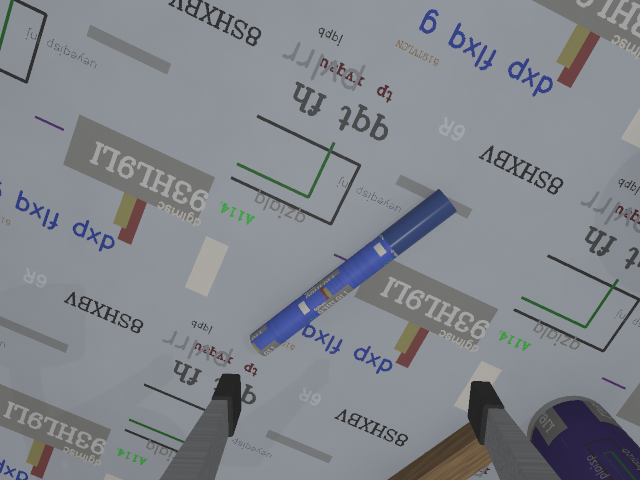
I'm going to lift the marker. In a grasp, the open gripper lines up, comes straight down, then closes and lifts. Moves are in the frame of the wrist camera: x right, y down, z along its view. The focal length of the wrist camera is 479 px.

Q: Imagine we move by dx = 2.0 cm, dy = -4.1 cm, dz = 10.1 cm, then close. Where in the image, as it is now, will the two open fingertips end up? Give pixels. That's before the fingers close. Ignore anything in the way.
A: (304, 266) and (450, 269)

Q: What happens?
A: It's held firmly, and lifts cleanly.

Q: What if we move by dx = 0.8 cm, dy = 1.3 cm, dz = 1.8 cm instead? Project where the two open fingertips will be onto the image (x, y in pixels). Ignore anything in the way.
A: (268, 409) and (475, 416)

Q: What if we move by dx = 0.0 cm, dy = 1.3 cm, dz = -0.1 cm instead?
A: (240, 427) and (469, 435)

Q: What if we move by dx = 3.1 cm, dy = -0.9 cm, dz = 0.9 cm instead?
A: (324, 361) and (542, 368)

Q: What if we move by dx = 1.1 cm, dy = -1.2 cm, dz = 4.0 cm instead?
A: (280, 337) and (466, 342)

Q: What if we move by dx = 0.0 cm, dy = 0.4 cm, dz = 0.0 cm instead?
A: (241, 404) and (468, 411)

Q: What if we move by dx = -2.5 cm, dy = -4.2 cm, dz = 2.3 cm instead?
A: (191, 274) and (391, 279)

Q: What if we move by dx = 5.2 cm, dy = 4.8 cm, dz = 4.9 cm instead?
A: (368, 461) and (547, 467)
